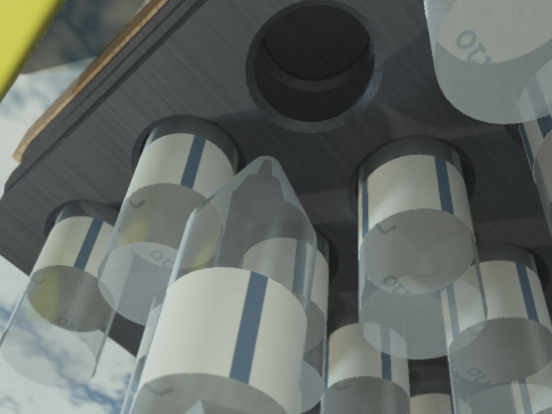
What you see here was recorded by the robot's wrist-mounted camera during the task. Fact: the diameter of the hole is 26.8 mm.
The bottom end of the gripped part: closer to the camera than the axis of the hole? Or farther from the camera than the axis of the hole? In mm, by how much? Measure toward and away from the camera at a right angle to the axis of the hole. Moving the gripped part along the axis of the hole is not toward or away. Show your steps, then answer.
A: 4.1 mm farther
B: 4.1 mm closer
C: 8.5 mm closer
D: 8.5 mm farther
Tip at (266, 168), hole at (313, 71)
Gap along the axis ≈ 26.8 mm
Pushed straight in, it lands at (276, 104)
Its miss has a component of 35.7 px farther from the camera
Scale that way ≈ 4.22 px/mm
Offset = 35.7 / 4.22 = 8.5 mm
=> D
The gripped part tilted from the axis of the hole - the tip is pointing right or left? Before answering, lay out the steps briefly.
Tip at (266, 168)
50 mm back along its center line: (225, 357)
If it were straight, that would be at (239, 343)
The difference has a component of 12.7 px left
At about 6.14 px/mm, that's 12.7 / 6.14 = 2.1 mm
Its rear end leans asin(2.1 / 50) = 2° that way, so its tip points right
=> Right
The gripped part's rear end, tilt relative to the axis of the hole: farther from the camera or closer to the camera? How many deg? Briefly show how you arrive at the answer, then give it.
If it were straight, the gripped part would be seen about 33° from end-on
It's seen about 38° from end-on
Its rear end leans 38 - 33 = 5° farther from the camera, so its tip points closer to the camera
=> 5° farther
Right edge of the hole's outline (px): (373, 75)
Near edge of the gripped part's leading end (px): (267, 155)
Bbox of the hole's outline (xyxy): [253, 8, 374, 125]
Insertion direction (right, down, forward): [0.17, -0.75, 0.65]
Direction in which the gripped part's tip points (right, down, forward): [0.21, -0.79, 0.58]
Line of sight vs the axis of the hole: 25°
